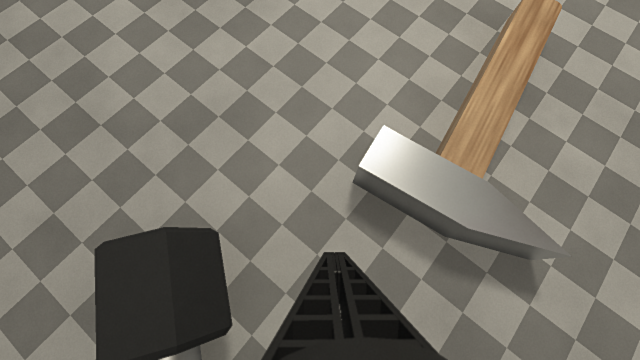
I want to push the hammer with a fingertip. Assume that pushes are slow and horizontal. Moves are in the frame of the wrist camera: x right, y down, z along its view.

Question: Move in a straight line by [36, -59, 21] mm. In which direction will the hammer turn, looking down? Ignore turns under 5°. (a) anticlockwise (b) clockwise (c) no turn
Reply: b

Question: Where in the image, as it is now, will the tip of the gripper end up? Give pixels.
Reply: [395, 151]

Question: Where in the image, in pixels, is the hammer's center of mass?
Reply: [442, 183]

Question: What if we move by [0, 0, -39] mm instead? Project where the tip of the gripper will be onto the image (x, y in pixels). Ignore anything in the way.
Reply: [339, 297]

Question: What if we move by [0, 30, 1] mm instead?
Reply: [334, 326]

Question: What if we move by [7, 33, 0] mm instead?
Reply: [347, 332]

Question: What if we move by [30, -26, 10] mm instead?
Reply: [389, 213]
